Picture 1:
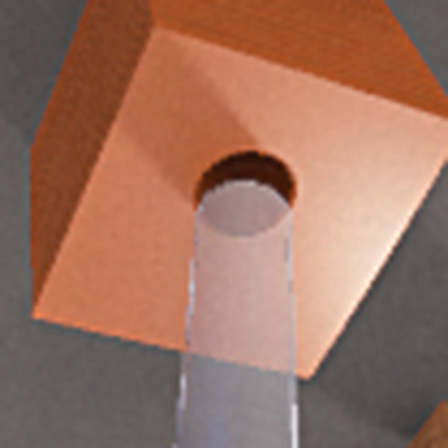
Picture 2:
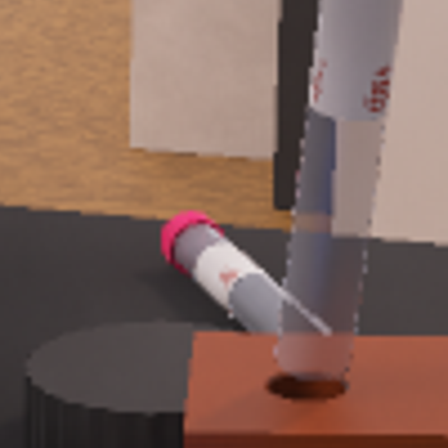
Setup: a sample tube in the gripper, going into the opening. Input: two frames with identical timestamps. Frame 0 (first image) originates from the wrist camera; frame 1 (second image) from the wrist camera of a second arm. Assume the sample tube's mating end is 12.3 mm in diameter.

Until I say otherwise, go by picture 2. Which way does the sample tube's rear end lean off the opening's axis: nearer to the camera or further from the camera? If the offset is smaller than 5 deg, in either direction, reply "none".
nearer
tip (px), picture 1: (243, 216)
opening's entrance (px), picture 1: (245, 194)
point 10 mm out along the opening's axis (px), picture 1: (259, 241)
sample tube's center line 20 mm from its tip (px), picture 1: (240, 322)
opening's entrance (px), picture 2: (306, 385)
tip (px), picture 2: (312, 364)
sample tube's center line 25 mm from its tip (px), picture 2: (331, 227)
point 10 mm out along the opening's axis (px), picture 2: (309, 327)
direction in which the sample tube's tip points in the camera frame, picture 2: [-0.16, 0.91, 0.39]
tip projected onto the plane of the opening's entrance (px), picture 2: (311, 386)
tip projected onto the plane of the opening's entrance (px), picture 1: (239, 198)

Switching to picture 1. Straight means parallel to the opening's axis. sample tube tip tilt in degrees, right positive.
10
